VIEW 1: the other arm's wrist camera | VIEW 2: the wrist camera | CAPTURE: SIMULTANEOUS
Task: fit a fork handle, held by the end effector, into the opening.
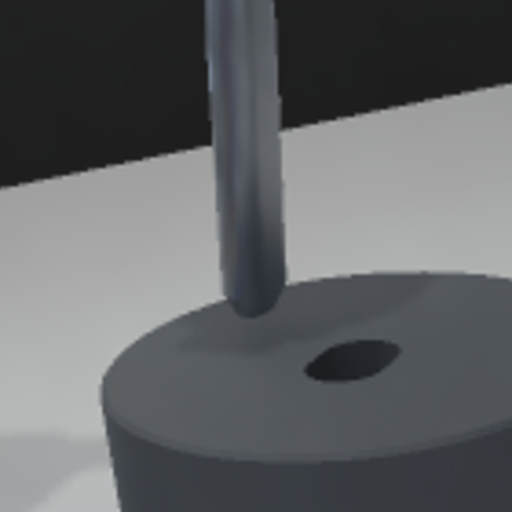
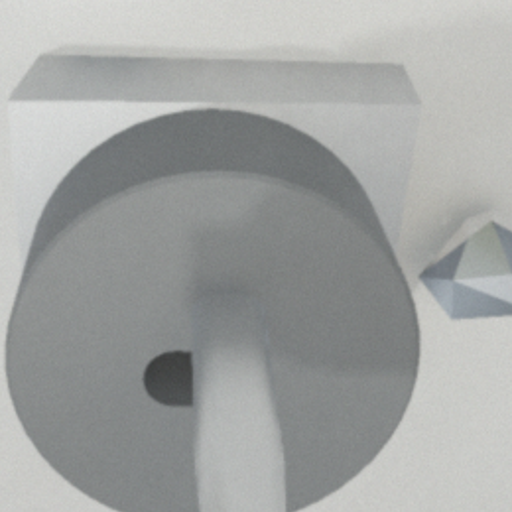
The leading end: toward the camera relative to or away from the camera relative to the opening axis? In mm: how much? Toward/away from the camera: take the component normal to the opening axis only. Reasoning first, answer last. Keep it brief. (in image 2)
Image 2: leading end at (227, 301), opening at (189, 379)
Image 1: leading end at (255, 309), opening at (353, 360)
Let g be the gap along the axis, d the offset away from image 2's camera, and s the offset to the right in image 2
s ≈ 8.0 mm
In image 2 it looks -13.8 mm out along the axis: 0.53 g + 0.85 d - 0.03 s = -13.8
In image 1 it looks 9.9 mm out along the axis: 0.94 g - 0.13 d + 0.32 s = 9.9
Solving: g = 5.2 mm, d = -19.2 mm
Final answer: toward, 19.2 mm

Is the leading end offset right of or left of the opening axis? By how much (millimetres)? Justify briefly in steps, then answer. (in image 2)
Leading end at (227, 301), opening at (189, 379)
Gap along the axis ≈ 5.2 mm
Pushed straight in, it lands at (225, 288)
Its miss has a component of 42.1 px right
Scale that way ≈ 5.27 px/mm
Offset = 42.1 / 5.27 = 8.0 mm
Final answer: right, 8.0 mm

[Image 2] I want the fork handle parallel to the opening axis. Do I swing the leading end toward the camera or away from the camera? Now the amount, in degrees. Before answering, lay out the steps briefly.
If it were straight, the fork handle would be seen about 27° from end-on
It's seen about 32° from end-on
Its rear end leans 32 - 27 = 5° away from the camera, so its leading end points toward the camera
Final answer: away, 5°

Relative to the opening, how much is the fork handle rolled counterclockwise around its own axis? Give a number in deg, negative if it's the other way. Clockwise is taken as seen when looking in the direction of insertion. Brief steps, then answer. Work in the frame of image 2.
Across its leading end, its midline runs from (205, 300) to (248, 302)
Matched to the opening, that would run from (205, 301) to (248, 301)
So it's rolled about 2° clockwise
Final answer: -2

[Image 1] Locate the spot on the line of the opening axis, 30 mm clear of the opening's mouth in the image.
(332, 172)

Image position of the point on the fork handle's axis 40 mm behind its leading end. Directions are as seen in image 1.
(242, 63)

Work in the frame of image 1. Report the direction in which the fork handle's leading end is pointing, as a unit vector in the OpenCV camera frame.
[-0.01, 0.90, 0.43]

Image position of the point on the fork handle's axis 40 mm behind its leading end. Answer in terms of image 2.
(238, 447)

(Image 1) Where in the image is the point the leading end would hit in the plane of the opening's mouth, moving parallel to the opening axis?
(259, 339)

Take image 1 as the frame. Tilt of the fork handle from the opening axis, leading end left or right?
left
